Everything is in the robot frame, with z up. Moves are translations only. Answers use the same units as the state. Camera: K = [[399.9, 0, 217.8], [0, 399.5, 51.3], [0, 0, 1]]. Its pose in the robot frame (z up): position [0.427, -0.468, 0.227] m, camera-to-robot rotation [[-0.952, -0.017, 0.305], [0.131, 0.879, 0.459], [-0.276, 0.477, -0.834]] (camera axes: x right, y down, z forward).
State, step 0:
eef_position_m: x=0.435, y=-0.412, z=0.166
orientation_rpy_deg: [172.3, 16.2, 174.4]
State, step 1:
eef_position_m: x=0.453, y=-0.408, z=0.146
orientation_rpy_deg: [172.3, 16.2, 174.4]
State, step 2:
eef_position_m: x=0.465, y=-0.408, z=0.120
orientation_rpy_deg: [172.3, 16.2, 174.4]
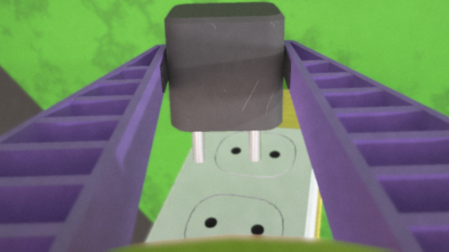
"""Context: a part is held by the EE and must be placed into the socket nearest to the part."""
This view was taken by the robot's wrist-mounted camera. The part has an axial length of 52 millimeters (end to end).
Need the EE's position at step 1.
x=0.453, y=-0.408, z=0.146
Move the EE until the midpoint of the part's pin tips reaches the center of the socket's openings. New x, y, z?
x=0.468, y=-0.371, z=0.118
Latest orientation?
[172.3, 16.2, 174.4]
